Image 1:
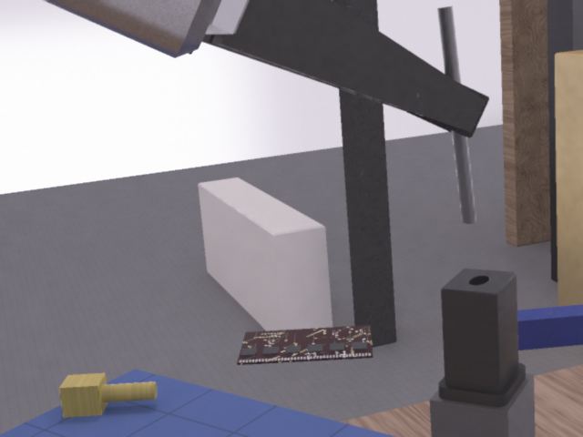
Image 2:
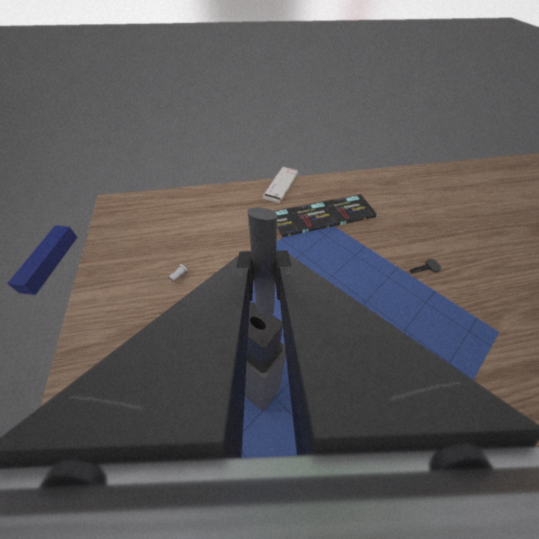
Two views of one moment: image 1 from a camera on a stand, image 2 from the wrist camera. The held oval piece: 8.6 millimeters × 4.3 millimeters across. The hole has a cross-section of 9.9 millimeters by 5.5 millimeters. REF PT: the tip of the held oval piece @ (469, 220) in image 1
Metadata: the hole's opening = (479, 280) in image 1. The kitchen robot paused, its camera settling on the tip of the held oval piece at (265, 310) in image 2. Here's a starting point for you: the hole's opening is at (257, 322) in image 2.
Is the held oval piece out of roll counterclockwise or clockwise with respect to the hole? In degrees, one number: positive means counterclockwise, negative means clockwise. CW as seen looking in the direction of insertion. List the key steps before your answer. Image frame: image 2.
Across its tip, its midline runs from (256, 308) to (274, 312)
Matched to the hole, that would run from (258, 305) to (272, 315)
So it's rolled about 23° counterclockwise
Final answer: 23

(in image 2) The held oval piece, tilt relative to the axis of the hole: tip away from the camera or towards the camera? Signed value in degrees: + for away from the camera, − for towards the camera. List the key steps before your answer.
Tip at (265, 310)
50 mm back along its center line: (263, 241)
If it were straight, that would be at (267, 233)
The difference has a component of 7.8 px towards the camera
At about 2.27 px/mm, that's 7.8 / 2.27 = 3.4 mm
Its upper end leans asin(3.4 / 50) = 4° that way, so its tip points away from the camera
Final answer: 4

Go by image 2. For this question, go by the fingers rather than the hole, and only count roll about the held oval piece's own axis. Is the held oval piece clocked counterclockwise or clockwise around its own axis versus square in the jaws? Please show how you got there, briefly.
Across its tip, its midline runs from (256, 308) to (274, 312)
Square in the fingers, that would run from (256, 310) to (274, 310)
So it's rolled about 16° clockwise
Final answer: Clockwise

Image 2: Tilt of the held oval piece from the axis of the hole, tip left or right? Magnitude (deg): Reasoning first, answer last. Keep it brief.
Tip at (265, 310)
50 mm back along its center line: (263, 241)
If it were straight, that would be at (267, 233)
The difference has a component of 4.1 px left
At about 3.14 px/mm, that's 4.1 / 3.14 = 1.3 mm
Its upper end leans asin(1.3 / 50) = 1° that way, so its tip points right
Final answer: Right, 1°

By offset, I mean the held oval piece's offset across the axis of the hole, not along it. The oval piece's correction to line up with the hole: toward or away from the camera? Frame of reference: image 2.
Away

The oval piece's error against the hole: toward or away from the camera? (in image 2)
Toward

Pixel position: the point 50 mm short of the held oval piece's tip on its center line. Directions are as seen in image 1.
(449, 51)

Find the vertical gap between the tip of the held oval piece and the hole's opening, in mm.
20.2 mm

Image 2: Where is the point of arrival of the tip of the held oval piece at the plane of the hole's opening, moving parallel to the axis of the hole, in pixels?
(264, 329)

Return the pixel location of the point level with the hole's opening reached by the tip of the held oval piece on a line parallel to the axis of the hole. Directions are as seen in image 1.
(471, 285)
